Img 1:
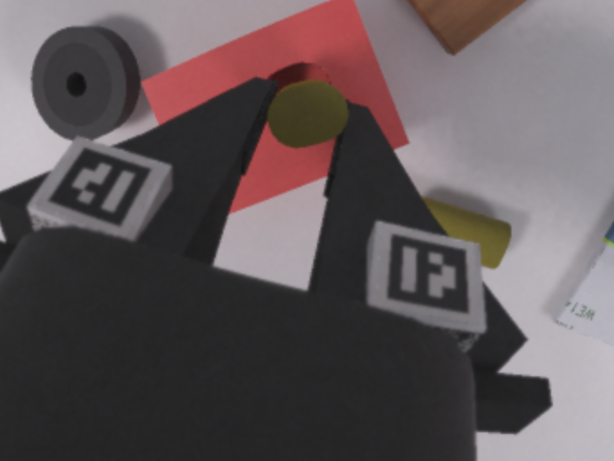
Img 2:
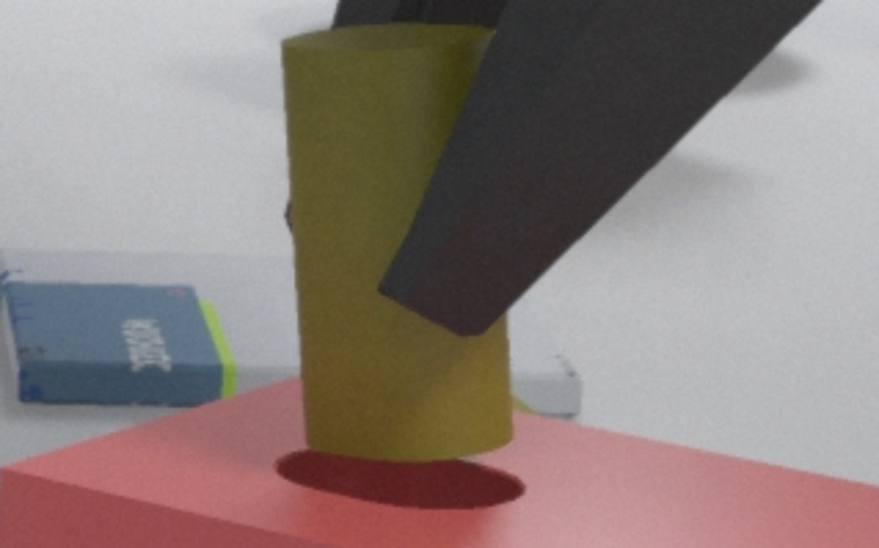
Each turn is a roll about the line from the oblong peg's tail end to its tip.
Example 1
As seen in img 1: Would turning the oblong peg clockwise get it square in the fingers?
Yes
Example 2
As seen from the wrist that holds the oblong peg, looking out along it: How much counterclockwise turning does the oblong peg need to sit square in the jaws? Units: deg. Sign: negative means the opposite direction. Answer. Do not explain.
-29
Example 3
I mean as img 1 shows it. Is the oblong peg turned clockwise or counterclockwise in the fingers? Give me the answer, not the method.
Counterclockwise
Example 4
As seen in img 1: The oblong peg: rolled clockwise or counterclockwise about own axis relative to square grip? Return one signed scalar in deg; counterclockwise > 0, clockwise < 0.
29
